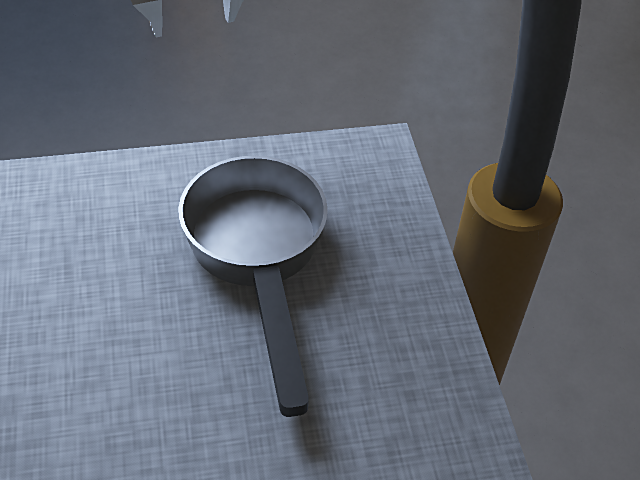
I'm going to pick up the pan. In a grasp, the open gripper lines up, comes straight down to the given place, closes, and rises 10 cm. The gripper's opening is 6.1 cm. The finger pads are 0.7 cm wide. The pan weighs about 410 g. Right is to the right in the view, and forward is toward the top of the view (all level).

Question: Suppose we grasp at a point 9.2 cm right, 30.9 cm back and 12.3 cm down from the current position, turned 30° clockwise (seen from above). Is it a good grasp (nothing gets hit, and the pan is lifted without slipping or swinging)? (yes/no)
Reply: no
